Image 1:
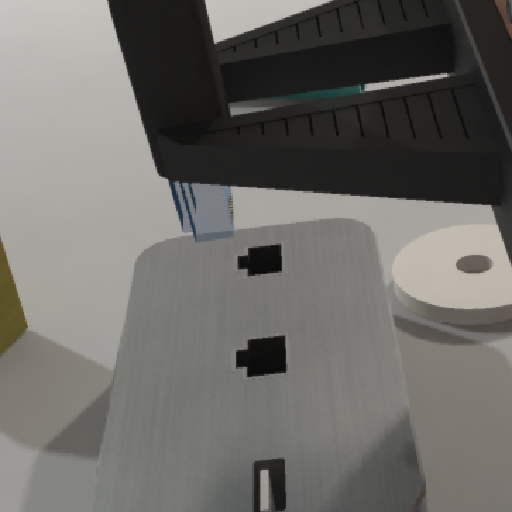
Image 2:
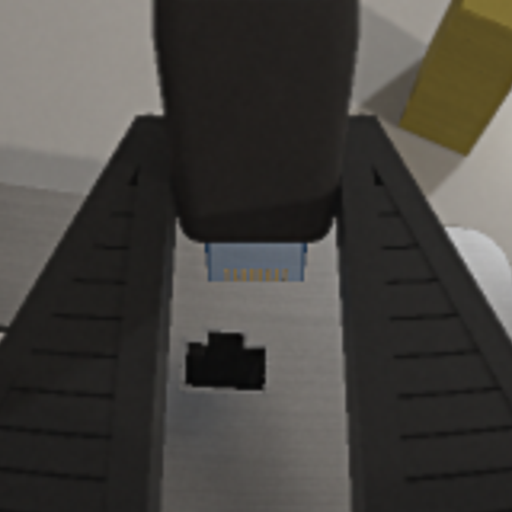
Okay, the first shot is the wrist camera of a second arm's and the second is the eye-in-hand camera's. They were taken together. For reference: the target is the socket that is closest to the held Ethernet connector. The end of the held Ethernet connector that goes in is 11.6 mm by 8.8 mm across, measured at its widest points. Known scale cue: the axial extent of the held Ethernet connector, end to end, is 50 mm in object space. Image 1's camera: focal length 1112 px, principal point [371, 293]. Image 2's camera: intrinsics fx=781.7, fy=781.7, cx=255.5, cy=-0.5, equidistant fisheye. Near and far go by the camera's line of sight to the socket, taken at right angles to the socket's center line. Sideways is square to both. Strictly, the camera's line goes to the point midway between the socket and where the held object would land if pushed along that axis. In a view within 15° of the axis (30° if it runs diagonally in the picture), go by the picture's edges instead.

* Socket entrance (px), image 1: [266, 355]
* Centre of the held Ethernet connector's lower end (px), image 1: [214, 220]
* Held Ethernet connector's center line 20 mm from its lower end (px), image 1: [189, 123]
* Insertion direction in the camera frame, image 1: [0.09, 0.84, 0.53]
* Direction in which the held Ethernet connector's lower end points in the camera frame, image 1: [0.11, 0.74, 0.66]
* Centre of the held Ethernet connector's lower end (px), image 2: [256, 259]
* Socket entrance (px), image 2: [225, 366]
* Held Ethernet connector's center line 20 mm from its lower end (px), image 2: [256, 171]
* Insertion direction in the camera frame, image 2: [-0.17, 0.69, 0.70]
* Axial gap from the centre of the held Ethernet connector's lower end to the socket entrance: 30.0 mm
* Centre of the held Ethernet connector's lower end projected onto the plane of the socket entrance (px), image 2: [224, 338]
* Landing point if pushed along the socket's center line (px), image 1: [240, 359]
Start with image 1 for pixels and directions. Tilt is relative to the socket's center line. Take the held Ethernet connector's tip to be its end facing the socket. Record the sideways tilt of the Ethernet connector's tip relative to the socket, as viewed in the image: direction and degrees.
Right, 3.1°
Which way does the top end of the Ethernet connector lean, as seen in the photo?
Left
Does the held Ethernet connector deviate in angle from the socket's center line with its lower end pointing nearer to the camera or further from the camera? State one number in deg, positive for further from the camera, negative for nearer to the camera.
9.3
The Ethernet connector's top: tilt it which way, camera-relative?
Away from the camera.
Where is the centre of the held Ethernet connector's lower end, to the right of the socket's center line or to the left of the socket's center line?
Left
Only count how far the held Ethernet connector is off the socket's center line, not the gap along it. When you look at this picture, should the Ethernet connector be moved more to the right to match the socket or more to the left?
right
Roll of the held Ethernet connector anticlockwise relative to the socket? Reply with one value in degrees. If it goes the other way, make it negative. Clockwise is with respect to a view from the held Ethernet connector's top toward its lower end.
0.5
